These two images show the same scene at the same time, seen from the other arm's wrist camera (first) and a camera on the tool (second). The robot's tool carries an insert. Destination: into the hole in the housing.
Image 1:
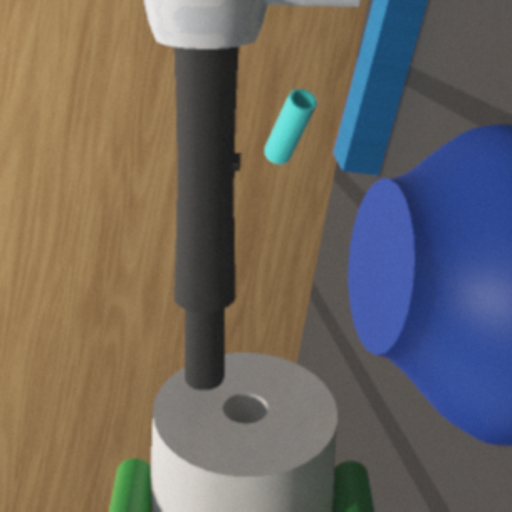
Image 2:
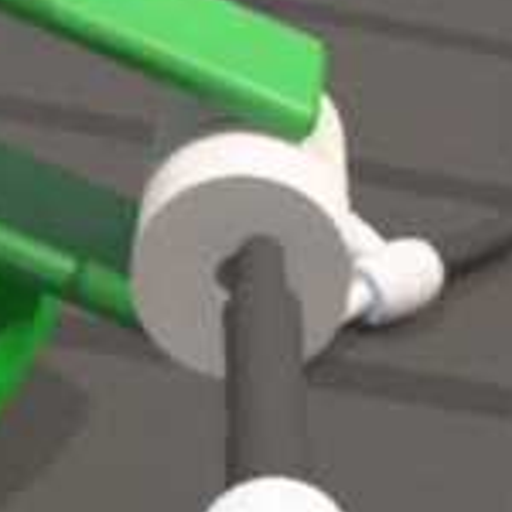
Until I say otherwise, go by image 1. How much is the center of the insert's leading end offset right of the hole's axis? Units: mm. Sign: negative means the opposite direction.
-4.0
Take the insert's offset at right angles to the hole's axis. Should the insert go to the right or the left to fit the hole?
It should go to the right.
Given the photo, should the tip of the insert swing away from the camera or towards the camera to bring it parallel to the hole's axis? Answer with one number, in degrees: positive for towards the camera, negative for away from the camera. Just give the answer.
-2
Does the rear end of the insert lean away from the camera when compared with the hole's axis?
Yes
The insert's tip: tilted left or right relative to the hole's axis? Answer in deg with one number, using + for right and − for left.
1
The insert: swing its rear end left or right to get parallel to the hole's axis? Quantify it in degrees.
1° right
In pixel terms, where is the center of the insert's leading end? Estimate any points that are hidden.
(204, 378)
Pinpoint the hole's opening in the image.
(245, 408)
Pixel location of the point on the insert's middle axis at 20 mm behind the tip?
(205, 177)
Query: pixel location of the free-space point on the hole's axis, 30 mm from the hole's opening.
(254, 108)
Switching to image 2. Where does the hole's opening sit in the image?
(241, 277)
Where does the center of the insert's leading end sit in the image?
(260, 255)
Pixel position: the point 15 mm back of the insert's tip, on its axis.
(264, 368)
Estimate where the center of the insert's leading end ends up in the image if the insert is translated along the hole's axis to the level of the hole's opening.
(260, 235)
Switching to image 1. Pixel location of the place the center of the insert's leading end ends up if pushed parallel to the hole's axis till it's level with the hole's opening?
(204, 408)
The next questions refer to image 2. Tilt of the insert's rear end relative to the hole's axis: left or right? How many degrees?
2° right
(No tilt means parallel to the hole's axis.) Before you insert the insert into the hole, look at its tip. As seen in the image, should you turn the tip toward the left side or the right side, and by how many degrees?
The right side, 2 degrees
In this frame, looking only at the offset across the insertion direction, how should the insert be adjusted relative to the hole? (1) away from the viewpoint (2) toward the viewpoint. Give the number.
1
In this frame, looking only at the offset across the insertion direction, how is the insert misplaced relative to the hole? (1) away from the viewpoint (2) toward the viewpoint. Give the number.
2
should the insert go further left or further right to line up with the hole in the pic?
further left
